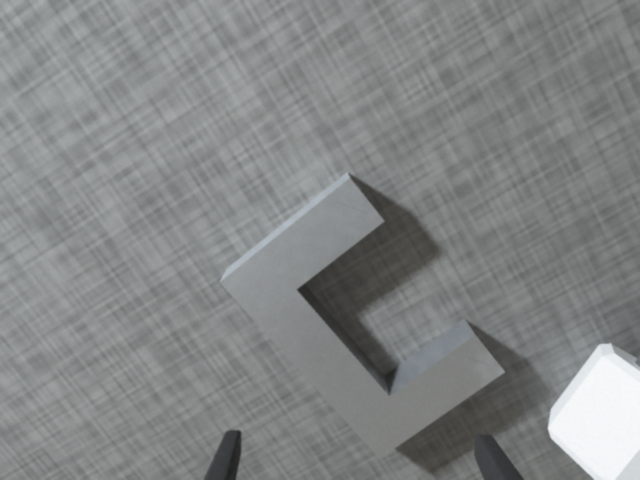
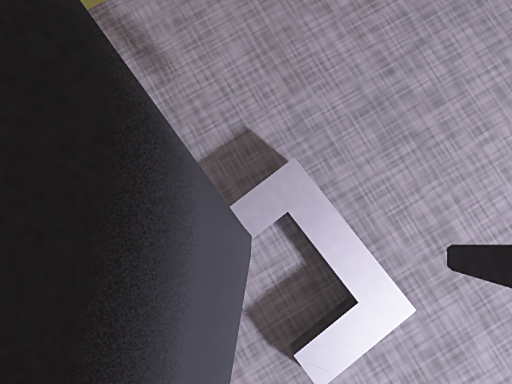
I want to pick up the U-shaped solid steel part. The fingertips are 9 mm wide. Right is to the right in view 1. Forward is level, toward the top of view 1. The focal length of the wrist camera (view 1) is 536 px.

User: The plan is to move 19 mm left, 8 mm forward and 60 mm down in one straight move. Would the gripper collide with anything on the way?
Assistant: No.

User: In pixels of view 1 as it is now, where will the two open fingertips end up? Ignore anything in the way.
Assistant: (212, 332) and (385, 335)

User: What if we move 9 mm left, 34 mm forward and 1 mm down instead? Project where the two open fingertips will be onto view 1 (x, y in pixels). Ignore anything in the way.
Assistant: (203, 332) and (449, 336)

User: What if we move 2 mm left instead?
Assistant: (234, 440) and (467, 444)
